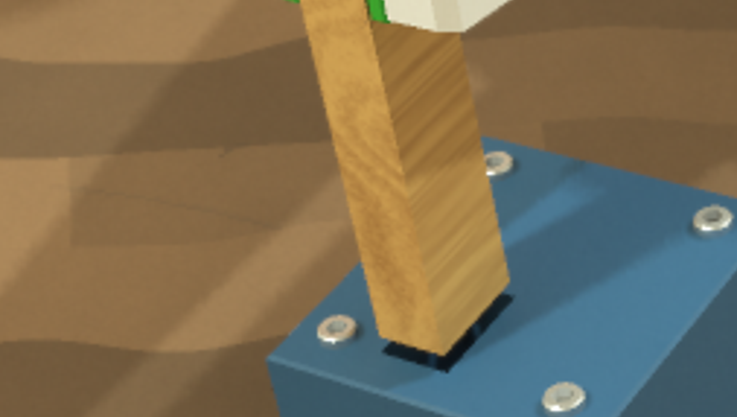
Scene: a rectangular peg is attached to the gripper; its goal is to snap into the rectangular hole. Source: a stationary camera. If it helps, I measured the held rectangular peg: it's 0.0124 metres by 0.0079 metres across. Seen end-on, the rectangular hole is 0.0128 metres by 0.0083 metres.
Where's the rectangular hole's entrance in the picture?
[448, 324]

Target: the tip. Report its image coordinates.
[445, 309]

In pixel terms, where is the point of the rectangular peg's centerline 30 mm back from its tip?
[391, 65]

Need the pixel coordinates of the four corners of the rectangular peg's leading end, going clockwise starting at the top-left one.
[447, 264], [510, 282], [443, 355], [379, 336]

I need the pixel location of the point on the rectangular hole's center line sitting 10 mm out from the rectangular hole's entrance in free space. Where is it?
[431, 247]

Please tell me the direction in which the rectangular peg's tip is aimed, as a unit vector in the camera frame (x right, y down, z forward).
[0.16, 0.85, 0.51]

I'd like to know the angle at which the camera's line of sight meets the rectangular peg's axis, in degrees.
52°

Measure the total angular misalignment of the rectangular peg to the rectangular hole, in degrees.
0°
